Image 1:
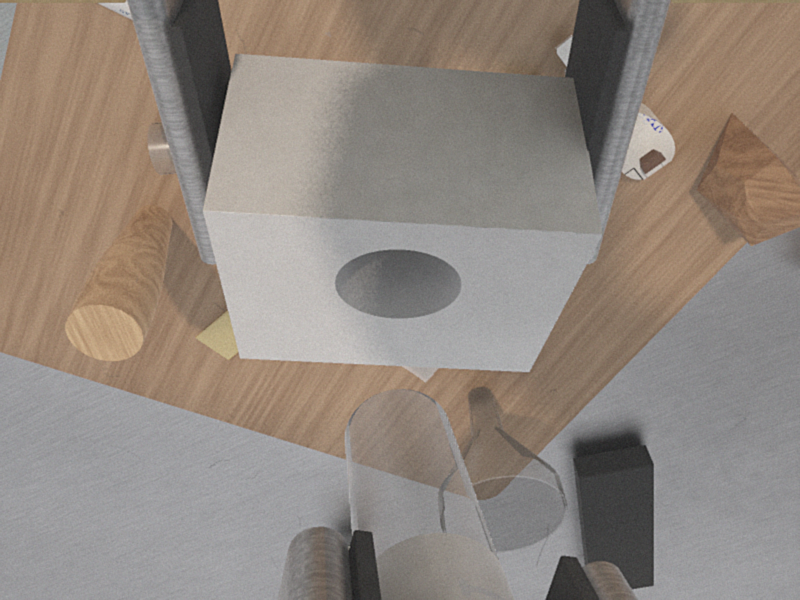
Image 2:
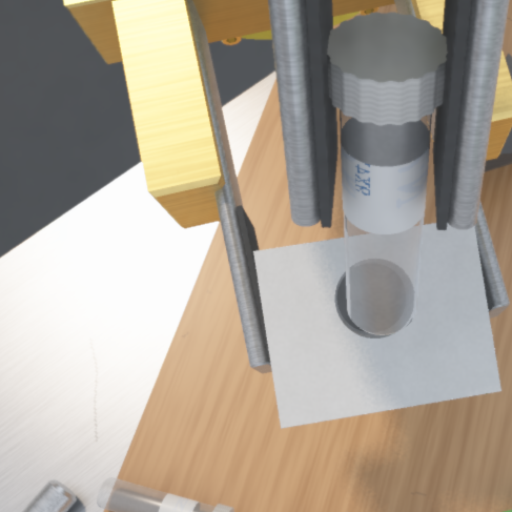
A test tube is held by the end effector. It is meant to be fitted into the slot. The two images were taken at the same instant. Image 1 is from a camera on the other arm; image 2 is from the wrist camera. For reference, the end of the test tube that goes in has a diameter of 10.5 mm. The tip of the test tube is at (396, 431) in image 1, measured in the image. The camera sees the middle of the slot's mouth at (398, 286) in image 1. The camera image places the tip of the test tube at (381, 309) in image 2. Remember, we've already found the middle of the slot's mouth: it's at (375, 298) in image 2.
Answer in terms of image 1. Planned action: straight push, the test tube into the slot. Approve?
Not yet. Swing the test tube's rear end 6.9° to the left and 38.1° away from the viewer, pivoting on its tip. Shift the test tube 1.7 mm toward the viewer. Then slide it straight in.
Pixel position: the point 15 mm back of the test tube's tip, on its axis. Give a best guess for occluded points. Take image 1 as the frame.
(417, 528)
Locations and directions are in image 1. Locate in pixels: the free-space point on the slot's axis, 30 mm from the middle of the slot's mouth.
(392, 574)
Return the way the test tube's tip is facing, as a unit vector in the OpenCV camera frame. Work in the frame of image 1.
[-0.11, -0.34, 0.93]
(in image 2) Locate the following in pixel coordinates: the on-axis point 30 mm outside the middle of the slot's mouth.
(382, 299)
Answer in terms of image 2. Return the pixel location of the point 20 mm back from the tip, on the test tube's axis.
(383, 216)
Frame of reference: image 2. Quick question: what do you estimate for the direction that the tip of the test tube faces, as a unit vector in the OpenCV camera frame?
[-0.02, 0.65, 0.76]
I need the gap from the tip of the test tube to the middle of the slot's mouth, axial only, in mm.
16.2 mm
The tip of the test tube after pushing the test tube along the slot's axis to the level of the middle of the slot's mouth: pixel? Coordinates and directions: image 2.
(377, 307)
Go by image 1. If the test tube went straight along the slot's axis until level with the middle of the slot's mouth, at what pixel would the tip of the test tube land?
(399, 294)
